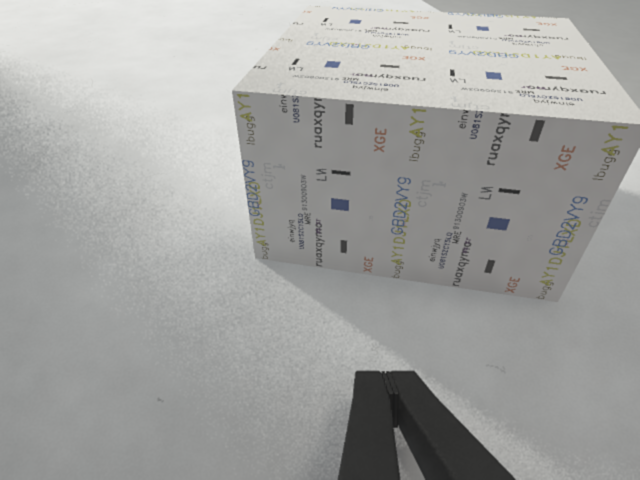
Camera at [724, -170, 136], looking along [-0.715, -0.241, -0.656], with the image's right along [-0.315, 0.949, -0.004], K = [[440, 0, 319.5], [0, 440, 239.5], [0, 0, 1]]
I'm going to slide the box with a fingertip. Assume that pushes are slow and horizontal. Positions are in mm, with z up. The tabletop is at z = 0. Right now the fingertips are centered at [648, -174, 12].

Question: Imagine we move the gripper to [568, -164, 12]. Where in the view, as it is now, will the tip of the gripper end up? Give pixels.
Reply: [447, 236]

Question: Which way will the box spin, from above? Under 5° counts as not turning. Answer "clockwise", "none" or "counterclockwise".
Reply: counterclockwise

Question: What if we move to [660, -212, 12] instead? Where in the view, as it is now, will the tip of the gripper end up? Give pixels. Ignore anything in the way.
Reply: [258, 387]

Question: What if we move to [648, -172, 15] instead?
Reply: [393, 383]

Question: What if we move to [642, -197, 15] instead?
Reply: [320, 346]
